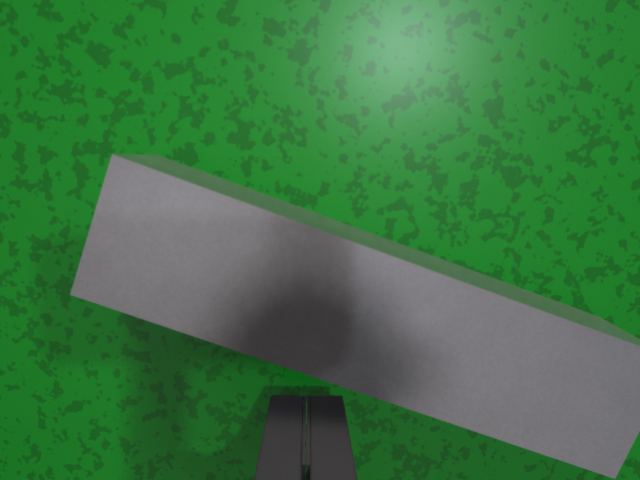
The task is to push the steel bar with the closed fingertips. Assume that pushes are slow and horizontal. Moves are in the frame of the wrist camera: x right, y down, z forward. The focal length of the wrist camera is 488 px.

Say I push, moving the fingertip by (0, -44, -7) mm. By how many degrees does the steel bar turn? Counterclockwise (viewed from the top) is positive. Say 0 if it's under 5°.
-26
